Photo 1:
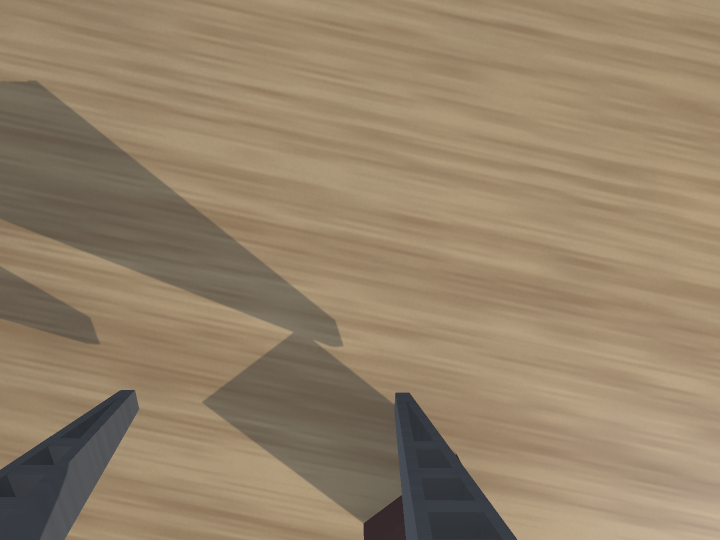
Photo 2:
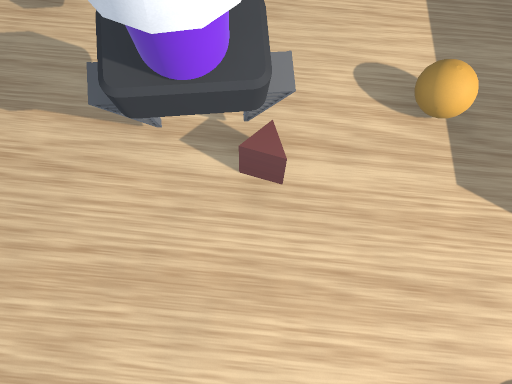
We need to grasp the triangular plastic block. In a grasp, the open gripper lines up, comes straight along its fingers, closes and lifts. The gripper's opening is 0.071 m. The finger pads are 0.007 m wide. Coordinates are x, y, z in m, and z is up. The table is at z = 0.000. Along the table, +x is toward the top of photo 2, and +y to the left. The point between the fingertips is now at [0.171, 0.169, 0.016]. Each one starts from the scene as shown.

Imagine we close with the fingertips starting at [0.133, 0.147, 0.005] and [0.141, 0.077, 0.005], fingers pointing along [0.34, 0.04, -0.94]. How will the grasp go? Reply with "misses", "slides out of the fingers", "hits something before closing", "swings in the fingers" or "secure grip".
secure grip

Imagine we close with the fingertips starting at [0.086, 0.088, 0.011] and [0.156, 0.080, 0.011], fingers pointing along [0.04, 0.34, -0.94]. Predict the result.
The fingers miss it, and close on air.

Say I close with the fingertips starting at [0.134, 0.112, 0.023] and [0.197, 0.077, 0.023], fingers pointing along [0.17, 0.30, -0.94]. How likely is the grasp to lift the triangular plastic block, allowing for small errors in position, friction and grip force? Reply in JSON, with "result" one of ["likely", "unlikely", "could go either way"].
{"result": "unlikely"}

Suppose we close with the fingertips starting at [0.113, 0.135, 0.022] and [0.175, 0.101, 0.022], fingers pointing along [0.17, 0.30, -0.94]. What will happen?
It's held firmly, and lifts cleanly.

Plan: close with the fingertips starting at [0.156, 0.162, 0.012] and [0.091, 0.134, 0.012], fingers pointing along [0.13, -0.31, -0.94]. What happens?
The fingers miss it, and close on air.
